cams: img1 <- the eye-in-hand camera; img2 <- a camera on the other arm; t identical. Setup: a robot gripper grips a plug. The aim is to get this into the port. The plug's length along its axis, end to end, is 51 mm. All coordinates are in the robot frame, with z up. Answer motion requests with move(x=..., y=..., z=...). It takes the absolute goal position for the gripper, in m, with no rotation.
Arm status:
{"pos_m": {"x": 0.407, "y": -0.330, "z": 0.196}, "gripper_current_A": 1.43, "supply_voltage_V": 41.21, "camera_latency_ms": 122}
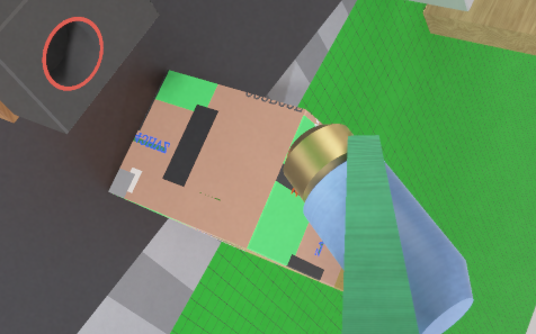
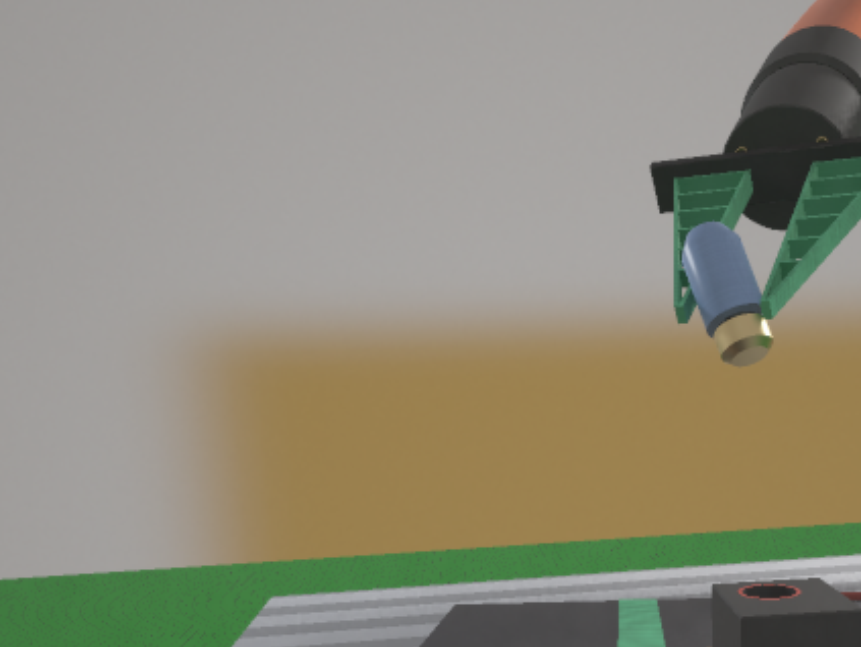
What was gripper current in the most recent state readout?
1.43 A
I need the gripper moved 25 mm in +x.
move(x=0.432, y=-0.330, z=0.196)
